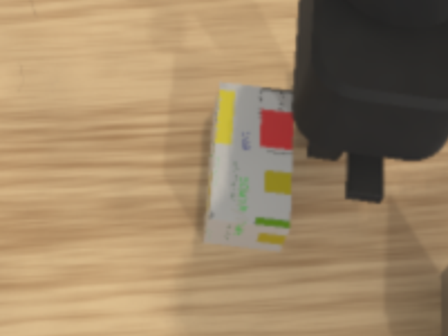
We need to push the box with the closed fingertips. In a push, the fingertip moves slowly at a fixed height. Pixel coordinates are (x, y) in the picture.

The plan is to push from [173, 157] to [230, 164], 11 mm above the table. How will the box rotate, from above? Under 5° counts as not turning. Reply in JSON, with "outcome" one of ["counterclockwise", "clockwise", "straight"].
{"outcome": "straight"}

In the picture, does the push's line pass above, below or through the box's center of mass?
Through it

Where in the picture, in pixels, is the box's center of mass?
[249, 165]

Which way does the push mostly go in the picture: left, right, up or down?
right
